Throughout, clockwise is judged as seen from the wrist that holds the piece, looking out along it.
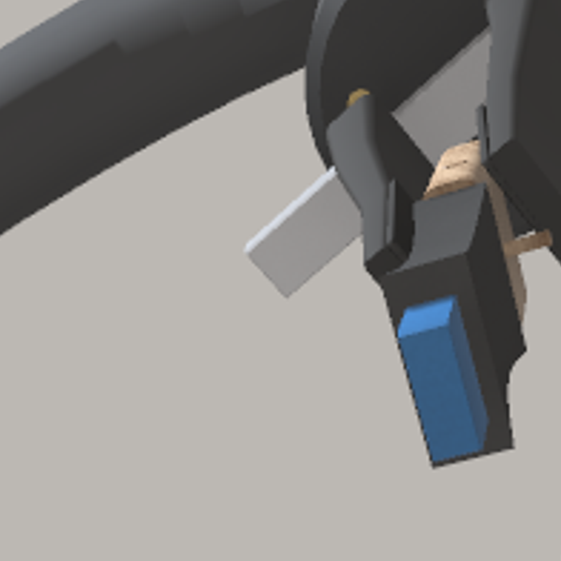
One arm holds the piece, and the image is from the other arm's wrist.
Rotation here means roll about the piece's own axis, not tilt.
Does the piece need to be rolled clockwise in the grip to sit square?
Yes
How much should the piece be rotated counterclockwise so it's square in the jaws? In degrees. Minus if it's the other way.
-24
